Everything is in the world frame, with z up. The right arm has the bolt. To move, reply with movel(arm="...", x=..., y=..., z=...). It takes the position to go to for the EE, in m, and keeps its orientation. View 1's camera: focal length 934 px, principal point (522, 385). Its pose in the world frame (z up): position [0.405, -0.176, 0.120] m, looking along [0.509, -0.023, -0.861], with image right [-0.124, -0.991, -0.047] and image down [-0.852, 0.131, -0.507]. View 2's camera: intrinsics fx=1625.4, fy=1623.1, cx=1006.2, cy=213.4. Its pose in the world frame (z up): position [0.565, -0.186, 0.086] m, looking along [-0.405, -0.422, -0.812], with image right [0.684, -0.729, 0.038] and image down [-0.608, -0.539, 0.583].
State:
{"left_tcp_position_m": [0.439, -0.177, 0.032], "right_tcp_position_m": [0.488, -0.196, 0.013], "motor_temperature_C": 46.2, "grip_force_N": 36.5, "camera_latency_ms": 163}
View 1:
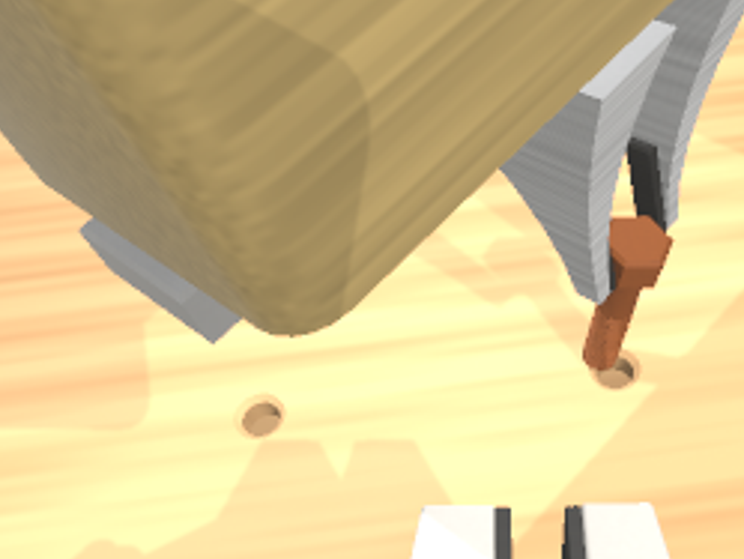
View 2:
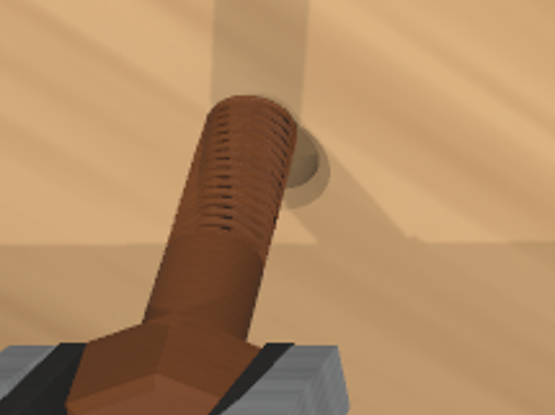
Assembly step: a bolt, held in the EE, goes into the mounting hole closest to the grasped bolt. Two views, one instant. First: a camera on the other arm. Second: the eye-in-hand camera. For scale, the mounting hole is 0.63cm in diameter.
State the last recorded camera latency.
163 ms
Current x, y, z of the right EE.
[0.488, -0.196, 0.013]
